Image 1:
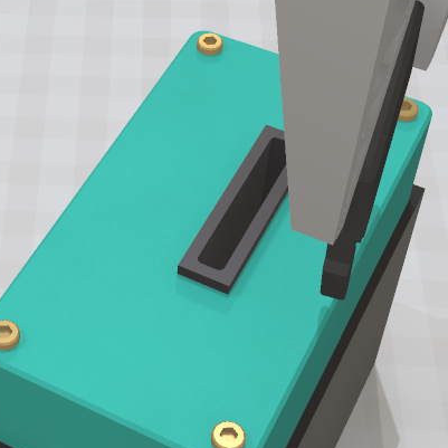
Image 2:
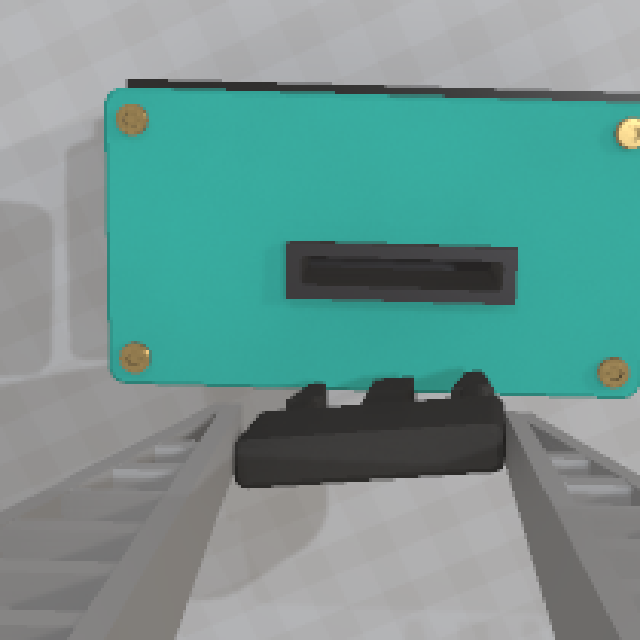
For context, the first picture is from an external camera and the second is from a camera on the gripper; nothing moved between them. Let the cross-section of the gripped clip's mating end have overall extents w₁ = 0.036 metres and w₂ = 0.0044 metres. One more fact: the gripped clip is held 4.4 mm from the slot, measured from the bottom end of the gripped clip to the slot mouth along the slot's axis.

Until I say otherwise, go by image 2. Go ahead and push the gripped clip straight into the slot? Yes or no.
No. Swing the gripped clip's tail end 7° right, pivoting on its leading end. Turn it 8° clockwise, as seen from its tail end. Move the gripped clip 1.1 mm right and 20.5 mm up in the image. Then push it straight in.

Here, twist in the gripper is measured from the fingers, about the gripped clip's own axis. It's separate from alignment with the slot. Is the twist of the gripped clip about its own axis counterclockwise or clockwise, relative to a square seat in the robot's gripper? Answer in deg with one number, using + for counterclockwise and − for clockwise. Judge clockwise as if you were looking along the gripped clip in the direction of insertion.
8
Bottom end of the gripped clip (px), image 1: (352, 226)
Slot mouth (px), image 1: (248, 200)
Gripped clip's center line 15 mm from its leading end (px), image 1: (361, 178)
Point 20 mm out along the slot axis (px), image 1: (258, 128)
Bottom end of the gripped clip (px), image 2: (395, 389)
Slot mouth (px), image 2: (401, 273)
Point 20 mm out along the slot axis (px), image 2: (403, 292)
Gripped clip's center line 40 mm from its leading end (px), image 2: (365, 455)
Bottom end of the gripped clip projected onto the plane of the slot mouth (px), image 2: (395, 382)
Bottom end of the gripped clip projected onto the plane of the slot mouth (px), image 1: (349, 241)

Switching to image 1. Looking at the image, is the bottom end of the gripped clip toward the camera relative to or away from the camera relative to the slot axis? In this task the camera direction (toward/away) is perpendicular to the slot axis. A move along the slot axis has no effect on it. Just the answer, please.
Toward
